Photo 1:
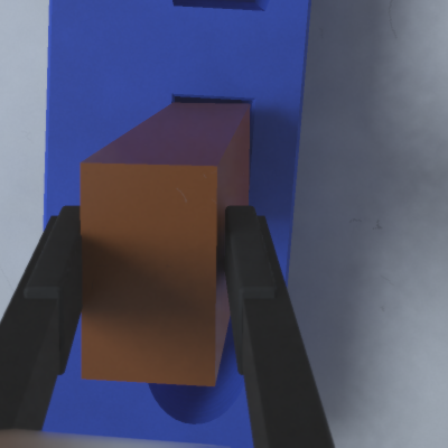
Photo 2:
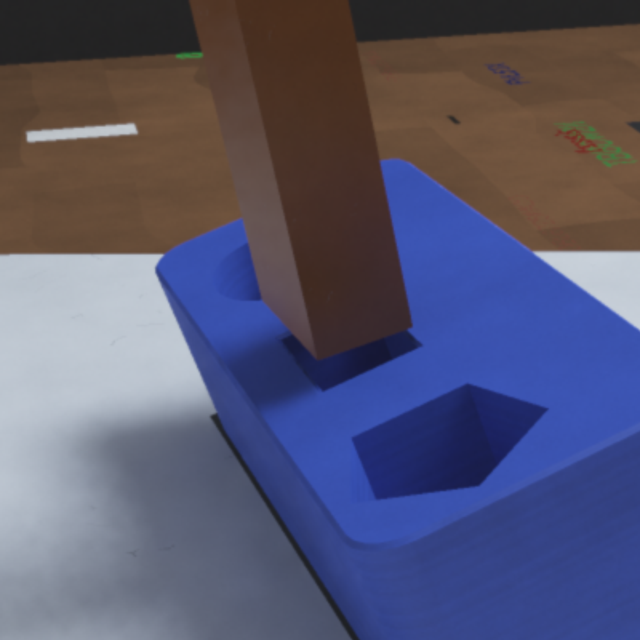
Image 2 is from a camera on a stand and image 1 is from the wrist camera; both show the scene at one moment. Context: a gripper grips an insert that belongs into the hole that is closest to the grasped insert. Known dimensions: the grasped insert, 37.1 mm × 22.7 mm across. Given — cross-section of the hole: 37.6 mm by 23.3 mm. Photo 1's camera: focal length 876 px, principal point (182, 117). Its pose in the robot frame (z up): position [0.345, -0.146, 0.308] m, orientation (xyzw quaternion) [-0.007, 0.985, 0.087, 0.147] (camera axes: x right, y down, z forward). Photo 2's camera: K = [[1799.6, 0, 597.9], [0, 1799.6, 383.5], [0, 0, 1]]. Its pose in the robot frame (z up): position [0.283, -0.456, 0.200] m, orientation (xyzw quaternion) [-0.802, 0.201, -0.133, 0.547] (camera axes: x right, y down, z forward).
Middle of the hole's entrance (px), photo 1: (209, 160)
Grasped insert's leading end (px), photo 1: (210, 165)
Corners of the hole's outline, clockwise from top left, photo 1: (174, 96), (252, 101), (243, 221), (168, 217)
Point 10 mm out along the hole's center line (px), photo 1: (210, 168)
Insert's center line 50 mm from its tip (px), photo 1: (191, 199)
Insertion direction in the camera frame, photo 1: [0.00, -0.19, 0.98]
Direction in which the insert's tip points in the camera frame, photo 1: [0.12, -0.10, 0.99]
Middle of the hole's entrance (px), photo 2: (346, 341)
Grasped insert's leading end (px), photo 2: (335, 313)
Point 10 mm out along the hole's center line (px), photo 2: (331, 303)
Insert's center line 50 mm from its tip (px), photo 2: (289, 107)
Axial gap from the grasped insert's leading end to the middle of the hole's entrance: 7.3 mm
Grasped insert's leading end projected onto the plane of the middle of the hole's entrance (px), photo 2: (346, 341)
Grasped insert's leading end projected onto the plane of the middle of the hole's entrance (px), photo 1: (209, 160)
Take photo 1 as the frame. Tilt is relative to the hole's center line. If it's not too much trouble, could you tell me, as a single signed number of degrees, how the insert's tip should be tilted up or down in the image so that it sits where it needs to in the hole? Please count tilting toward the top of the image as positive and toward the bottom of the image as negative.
+5.1°
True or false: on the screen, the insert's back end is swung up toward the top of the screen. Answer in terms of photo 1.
True
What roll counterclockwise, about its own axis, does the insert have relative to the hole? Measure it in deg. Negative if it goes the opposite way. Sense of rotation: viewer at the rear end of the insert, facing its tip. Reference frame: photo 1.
+3.2
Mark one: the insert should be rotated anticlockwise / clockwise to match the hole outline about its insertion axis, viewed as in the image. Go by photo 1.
clockwise
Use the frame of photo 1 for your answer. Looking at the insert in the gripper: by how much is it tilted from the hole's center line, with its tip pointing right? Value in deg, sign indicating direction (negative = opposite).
+7.1
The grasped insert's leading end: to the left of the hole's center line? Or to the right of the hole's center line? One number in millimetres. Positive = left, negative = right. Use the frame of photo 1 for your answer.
0.0
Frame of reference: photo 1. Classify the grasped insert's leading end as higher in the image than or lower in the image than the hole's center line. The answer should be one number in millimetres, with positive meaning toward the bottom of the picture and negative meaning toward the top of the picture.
0.0
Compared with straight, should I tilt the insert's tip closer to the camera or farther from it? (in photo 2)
Closer to the camera.
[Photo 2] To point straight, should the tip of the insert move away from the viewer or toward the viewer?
toward
